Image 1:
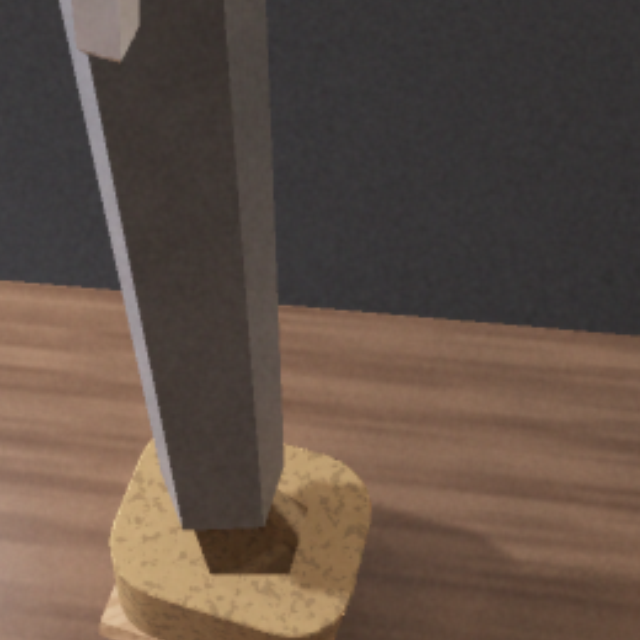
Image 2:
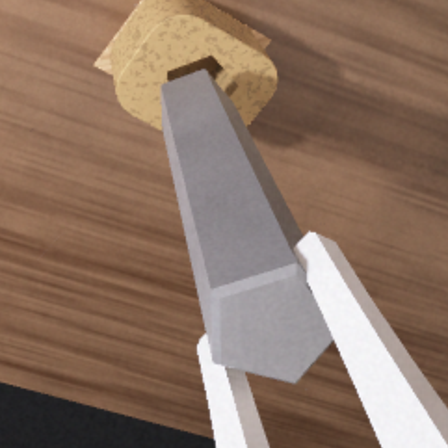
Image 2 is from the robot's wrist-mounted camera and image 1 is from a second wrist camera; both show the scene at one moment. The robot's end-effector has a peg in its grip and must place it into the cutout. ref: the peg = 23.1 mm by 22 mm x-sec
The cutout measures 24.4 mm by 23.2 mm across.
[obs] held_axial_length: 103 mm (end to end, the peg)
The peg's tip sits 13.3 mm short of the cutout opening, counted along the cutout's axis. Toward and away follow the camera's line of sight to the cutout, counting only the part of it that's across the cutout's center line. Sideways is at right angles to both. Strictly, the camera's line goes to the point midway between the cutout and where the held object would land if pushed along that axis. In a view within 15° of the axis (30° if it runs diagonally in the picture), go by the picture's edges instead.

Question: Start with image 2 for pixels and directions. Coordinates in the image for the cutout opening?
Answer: (199, 89)
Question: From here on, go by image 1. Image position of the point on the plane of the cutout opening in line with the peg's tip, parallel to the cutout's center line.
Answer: (220, 520)
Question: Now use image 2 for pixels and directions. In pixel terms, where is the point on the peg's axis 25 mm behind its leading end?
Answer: (204, 136)
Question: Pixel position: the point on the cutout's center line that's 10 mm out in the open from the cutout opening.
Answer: (206, 104)
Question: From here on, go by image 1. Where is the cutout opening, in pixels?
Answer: (247, 525)
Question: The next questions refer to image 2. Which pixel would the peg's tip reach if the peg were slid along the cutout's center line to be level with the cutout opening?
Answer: (185, 83)
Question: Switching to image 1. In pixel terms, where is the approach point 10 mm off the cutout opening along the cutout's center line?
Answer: (250, 502)
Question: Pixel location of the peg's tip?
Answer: (222, 488)
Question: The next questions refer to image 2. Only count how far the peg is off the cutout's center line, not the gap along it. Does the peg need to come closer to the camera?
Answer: No.
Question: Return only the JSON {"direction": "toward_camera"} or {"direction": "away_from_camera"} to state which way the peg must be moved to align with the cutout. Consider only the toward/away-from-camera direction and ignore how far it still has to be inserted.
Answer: {"direction": "away_from_camera"}
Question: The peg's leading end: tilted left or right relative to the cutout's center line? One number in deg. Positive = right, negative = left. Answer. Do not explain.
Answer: 0
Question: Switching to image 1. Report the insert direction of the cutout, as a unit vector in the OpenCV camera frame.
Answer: [0.04, 0.52, 0.85]
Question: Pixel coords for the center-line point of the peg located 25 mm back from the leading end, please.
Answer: (211, 398)
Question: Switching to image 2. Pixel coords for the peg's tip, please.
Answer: (193, 103)
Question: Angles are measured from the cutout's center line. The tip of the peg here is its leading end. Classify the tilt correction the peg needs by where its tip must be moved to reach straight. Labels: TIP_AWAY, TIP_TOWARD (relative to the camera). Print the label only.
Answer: TIP_TOWARD
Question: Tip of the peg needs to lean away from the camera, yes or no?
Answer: No
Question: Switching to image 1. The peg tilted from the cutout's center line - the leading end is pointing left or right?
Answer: right
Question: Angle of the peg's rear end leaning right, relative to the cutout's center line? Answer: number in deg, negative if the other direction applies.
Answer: -7
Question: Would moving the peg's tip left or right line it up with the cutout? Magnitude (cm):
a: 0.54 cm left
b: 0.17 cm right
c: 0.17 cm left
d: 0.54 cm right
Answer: d
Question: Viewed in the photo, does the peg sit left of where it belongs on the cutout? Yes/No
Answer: Yes
